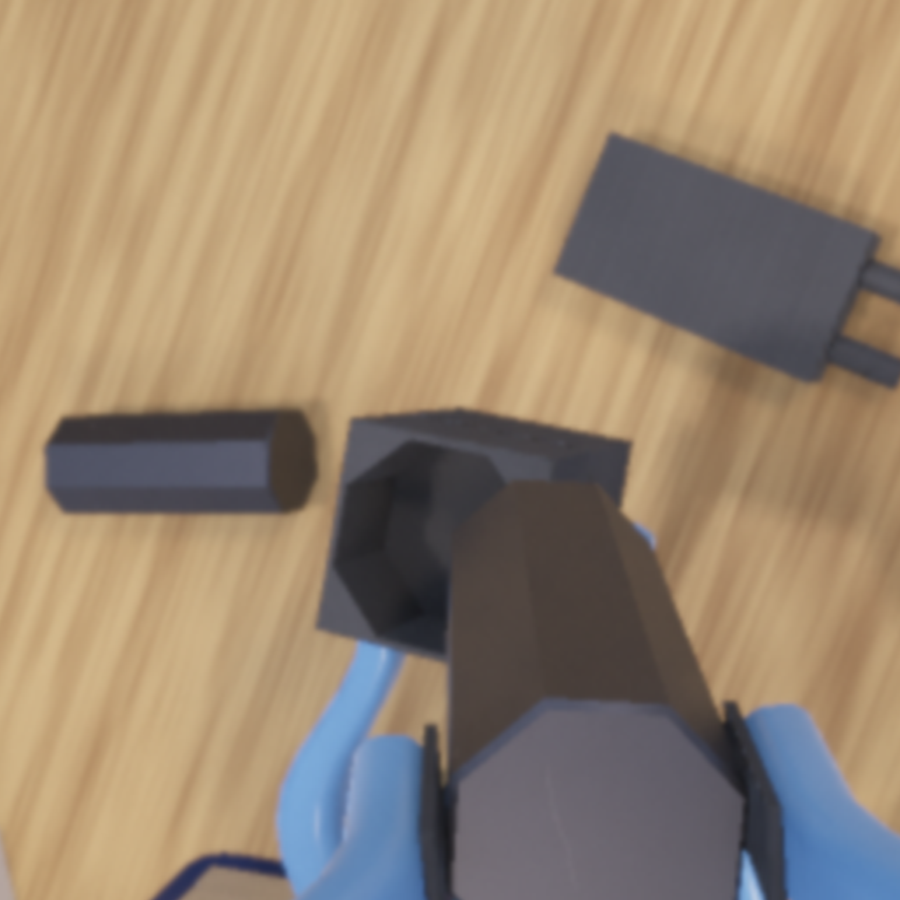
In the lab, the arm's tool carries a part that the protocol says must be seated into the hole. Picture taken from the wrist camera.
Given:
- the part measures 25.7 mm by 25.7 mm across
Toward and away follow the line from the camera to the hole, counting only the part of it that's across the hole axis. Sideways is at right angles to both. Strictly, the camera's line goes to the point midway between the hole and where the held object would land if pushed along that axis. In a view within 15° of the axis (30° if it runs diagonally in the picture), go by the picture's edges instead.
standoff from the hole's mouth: 7.1 mm
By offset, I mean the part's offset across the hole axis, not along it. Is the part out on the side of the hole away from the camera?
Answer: No
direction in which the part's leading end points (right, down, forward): [0.02, -0.17, 0.99]
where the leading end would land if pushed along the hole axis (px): x=562, y=567
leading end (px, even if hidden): x=548, y=574
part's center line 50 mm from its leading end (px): x=581, y=756
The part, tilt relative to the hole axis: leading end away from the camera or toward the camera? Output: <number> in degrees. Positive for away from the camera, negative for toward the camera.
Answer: 12
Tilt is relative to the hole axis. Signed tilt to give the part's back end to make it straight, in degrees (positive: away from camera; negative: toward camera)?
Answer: +12°
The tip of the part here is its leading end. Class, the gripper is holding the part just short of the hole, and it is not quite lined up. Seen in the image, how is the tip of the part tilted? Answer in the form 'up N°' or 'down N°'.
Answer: up 19°
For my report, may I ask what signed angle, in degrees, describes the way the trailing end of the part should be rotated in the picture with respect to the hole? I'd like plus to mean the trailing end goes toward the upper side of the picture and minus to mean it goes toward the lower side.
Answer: +19°
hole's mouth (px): x=431, y=547
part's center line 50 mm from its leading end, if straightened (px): x=414, y=645
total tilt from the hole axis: 22°
